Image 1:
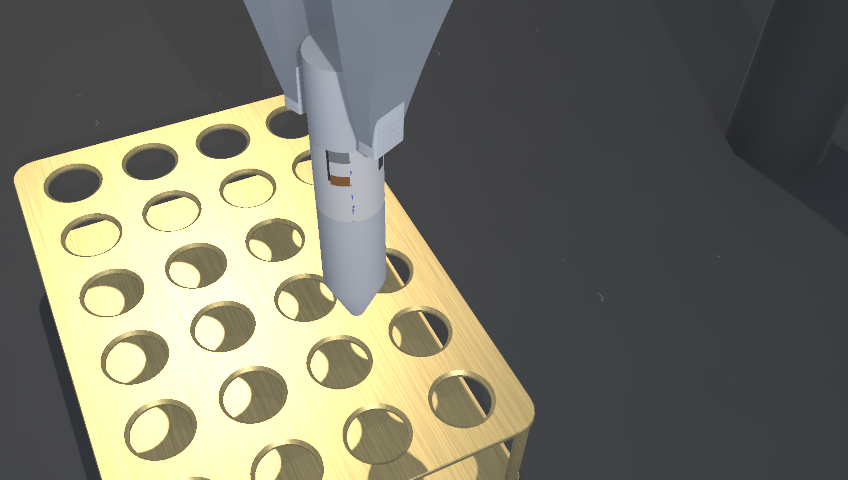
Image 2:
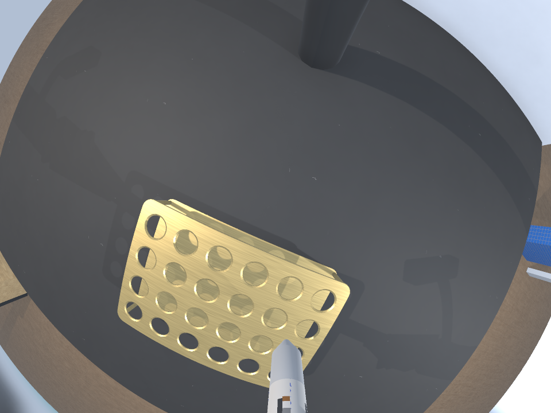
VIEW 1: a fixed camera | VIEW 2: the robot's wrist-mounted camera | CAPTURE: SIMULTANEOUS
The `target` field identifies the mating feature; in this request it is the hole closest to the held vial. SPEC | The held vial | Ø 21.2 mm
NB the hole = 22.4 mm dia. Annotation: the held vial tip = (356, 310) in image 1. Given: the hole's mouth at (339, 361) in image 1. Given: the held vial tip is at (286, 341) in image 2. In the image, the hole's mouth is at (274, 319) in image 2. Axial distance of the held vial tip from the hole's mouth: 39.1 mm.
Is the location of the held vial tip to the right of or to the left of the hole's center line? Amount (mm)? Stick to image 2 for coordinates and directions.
9 mm right
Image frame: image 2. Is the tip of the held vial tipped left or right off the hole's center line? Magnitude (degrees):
2° right
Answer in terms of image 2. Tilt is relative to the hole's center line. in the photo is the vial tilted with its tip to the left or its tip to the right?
right
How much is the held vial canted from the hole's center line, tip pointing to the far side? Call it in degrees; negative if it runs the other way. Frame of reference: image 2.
0
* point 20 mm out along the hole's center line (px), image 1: (338, 329)
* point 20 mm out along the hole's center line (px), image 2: (274, 330)
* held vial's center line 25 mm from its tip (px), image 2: (286, 361)
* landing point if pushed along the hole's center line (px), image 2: (284, 318)
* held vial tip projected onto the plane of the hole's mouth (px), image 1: (357, 373)
